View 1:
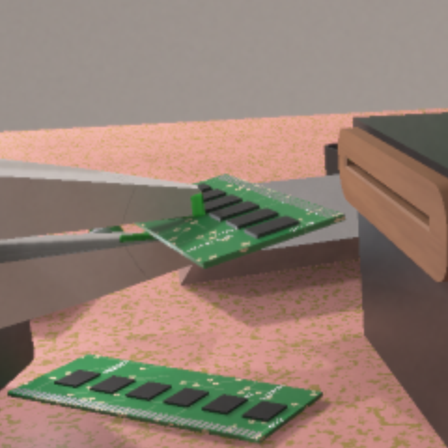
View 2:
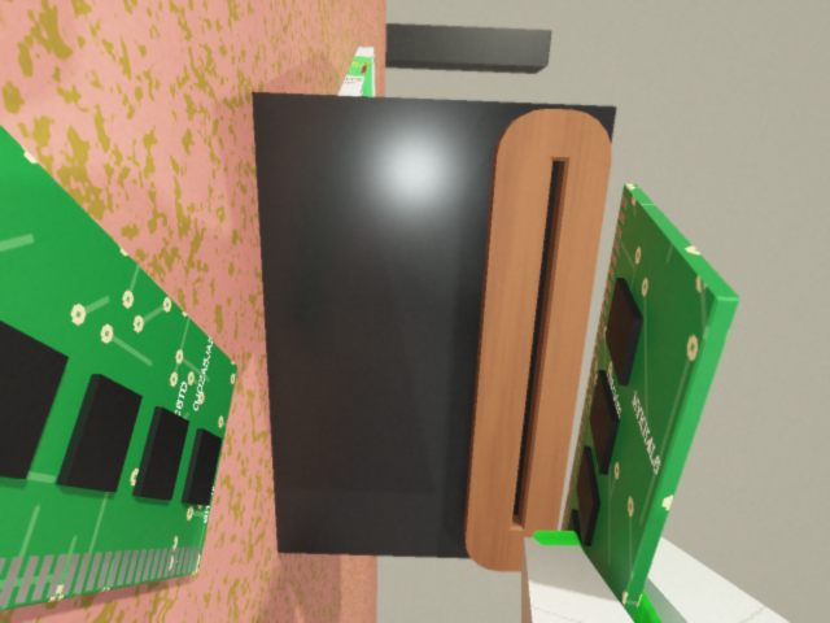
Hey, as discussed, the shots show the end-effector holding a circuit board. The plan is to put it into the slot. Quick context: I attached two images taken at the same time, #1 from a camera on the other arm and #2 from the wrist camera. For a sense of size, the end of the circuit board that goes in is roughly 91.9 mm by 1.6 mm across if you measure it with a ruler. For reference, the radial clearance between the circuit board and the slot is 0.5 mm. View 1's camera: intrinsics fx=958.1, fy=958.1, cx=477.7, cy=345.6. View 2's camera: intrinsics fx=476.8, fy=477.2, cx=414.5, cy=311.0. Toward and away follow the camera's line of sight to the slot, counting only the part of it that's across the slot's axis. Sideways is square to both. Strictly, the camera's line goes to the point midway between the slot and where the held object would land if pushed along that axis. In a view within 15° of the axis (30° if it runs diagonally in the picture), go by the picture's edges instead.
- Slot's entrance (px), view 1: (380, 188)
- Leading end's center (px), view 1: (277, 193)
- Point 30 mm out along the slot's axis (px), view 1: (275, 196)
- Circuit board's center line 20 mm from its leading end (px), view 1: (208, 215)
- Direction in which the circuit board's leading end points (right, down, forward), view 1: [0.83, -0.36, 0.42]
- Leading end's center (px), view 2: (581, 443)
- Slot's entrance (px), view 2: (535, 365)
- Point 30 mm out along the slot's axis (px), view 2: (577, 432)
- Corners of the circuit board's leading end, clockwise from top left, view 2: (620, 200), (633, 201), (556, 592), (549, 591)
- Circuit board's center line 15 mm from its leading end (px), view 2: (591, 512)
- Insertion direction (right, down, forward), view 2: [0.00, -0.28, 0.96]
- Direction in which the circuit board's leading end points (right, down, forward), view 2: [0.19, -0.46, 0.87]
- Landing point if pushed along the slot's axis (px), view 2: (539, 374)
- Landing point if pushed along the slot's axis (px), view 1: (382, 185)

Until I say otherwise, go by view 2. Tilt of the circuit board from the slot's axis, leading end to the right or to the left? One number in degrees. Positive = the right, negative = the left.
+16

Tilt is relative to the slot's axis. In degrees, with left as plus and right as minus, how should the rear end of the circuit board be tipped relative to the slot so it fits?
-16°

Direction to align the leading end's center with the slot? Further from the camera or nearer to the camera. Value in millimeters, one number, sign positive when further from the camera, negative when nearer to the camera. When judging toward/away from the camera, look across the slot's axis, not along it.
-2.6

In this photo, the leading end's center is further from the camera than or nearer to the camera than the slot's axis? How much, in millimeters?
2.6 mm further

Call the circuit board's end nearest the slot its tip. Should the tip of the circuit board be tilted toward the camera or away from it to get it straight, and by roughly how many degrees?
Away from the camera, 4°

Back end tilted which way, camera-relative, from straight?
Away from the camera.

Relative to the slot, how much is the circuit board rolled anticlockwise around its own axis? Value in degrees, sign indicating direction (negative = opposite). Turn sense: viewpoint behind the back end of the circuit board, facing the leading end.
+2

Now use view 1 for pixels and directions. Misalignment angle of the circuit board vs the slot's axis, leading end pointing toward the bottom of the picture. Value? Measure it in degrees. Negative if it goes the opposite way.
-13

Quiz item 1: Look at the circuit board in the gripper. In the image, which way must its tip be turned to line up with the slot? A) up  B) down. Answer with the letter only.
B
